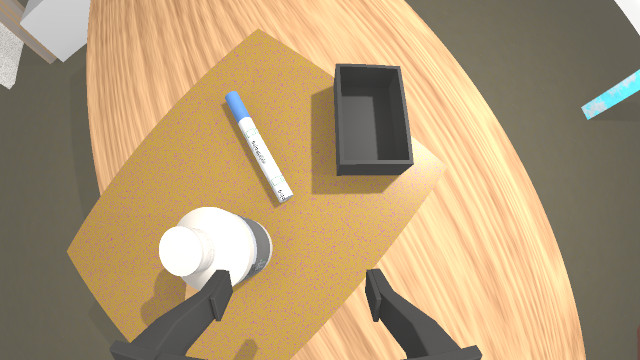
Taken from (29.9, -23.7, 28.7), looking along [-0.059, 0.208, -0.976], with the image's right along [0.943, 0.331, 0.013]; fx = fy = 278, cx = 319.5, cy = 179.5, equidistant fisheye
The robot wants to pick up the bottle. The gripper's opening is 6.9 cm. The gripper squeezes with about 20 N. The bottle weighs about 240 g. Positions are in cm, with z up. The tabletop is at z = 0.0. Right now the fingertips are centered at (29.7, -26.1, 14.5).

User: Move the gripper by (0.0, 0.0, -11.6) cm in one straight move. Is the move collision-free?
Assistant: No

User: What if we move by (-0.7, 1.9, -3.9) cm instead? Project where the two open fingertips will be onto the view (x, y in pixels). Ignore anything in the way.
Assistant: (248, 243) and (353, 241)

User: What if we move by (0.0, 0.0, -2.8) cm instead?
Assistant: (244, 275) and (357, 274)

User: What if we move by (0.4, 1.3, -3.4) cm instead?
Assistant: (259, 258) and (368, 256)
